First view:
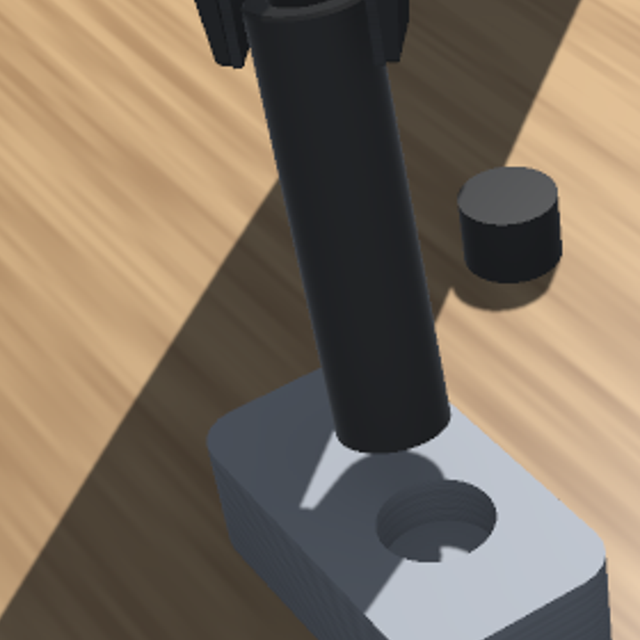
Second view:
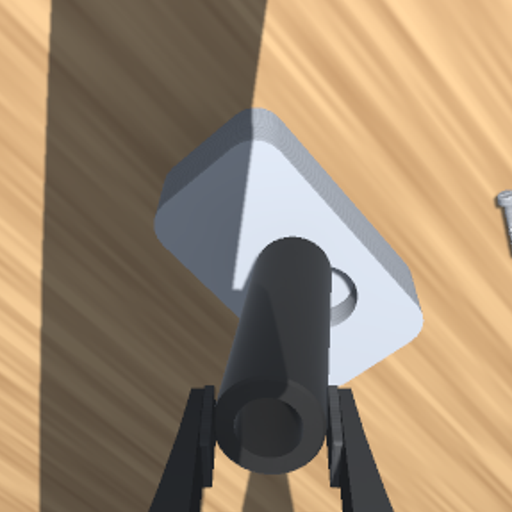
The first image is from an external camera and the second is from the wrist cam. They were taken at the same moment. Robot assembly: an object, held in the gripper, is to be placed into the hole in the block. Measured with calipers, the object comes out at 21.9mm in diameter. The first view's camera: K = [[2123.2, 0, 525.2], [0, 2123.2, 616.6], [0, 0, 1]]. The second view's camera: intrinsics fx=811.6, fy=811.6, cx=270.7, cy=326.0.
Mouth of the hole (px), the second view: (320, 298)
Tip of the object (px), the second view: (292, 273)
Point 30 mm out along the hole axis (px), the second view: (325, 357)
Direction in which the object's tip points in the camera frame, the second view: [0.08, -0.41, 0.91]
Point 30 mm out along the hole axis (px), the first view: (417, 395)
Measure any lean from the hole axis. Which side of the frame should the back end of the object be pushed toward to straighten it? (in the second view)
Right
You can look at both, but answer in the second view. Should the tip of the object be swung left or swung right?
It should be swung left.
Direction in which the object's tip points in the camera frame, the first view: [0.14, 0.81, 0.57]
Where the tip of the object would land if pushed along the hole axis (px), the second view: (292, 254)
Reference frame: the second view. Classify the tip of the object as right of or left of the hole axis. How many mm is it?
Left, 7.4 mm
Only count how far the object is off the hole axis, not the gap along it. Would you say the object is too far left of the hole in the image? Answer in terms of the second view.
Yes
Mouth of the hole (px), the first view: (436, 520)
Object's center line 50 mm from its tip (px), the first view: (342, 175)
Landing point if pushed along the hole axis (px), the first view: (400, 466)
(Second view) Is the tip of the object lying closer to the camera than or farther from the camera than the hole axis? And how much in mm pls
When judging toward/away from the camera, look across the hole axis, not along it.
Closer, 15.6 mm
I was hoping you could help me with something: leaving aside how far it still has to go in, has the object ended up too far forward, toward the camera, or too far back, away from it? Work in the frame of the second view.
forward
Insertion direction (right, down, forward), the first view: [0.08, 0.70, 0.71]
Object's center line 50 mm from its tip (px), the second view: (280, 352)
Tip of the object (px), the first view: (393, 423)
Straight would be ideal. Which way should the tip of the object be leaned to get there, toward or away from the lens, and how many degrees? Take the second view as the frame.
Toward the lens, 10°
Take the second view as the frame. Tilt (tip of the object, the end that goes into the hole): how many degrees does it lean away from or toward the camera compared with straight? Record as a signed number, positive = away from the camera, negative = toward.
10°
